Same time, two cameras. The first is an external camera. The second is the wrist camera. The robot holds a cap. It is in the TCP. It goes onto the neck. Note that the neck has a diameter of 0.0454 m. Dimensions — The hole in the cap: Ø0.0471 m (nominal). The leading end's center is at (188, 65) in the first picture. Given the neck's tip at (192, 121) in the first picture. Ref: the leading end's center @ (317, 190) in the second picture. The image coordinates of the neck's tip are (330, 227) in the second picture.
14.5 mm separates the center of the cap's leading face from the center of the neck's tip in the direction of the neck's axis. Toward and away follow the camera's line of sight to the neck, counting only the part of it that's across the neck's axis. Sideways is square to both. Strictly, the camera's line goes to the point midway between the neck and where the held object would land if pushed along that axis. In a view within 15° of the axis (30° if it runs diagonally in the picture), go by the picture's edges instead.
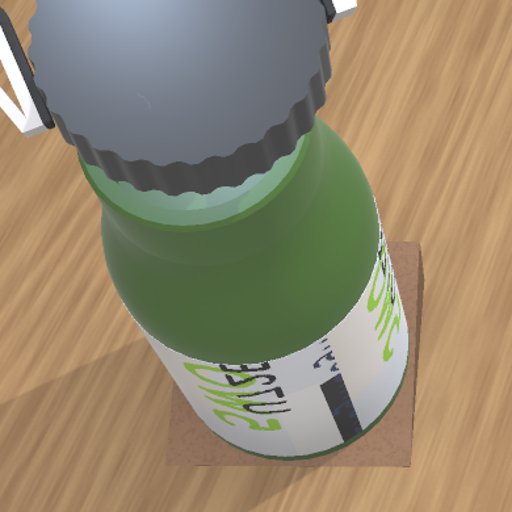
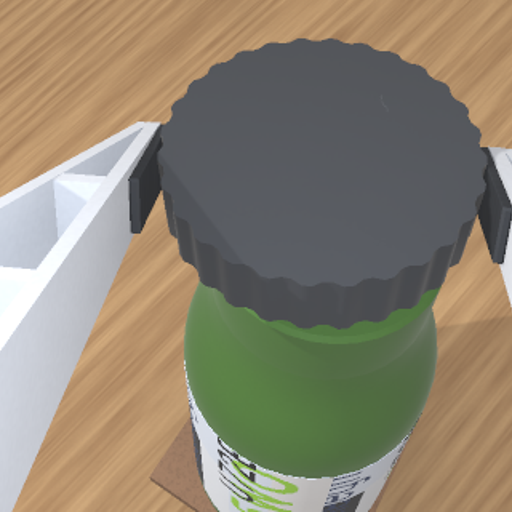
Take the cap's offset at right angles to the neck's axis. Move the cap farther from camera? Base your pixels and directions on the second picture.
Yes
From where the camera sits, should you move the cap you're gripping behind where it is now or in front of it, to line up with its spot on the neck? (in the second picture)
Behind
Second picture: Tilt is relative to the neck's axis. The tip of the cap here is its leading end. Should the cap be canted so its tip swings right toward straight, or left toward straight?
Left
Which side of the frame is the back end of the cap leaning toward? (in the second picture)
Left
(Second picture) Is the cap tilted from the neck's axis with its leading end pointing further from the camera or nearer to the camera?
nearer
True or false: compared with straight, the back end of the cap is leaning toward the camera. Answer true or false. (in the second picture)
false
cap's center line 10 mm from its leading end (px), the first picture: (179, 37)
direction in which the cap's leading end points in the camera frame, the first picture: [-0.03, 0.32, 0.95]
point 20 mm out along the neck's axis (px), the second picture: (341, 162)
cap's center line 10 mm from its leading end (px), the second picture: (320, 152)
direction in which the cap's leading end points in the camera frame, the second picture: [0.00, 0.68, 0.73]
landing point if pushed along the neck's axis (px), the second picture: (311, 235)
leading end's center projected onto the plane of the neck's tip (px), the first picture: (205, 105)
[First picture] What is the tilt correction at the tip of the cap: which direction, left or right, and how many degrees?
Right, 3°
